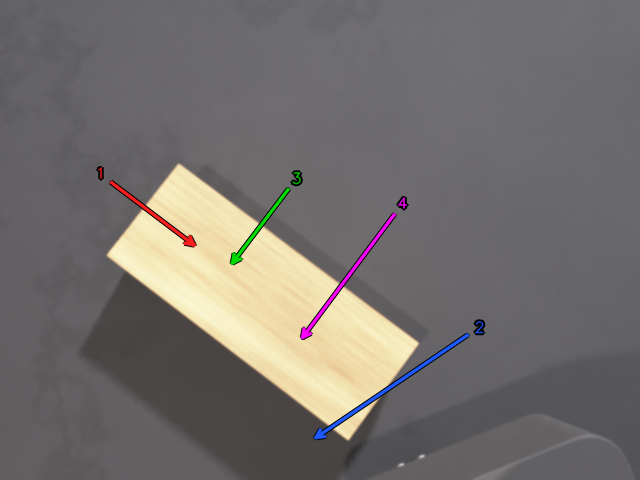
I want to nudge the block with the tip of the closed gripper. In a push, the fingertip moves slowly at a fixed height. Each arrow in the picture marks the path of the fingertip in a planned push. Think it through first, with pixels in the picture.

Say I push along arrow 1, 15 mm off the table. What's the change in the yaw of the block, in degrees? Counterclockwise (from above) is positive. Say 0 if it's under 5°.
Center of mass: [265, 300]
Path: [111, 182] to [193, 244]
Looking along the push, its line passes 1 mm left of the center of mass.
That leaves almost no lever to turn it.
Answer: 0
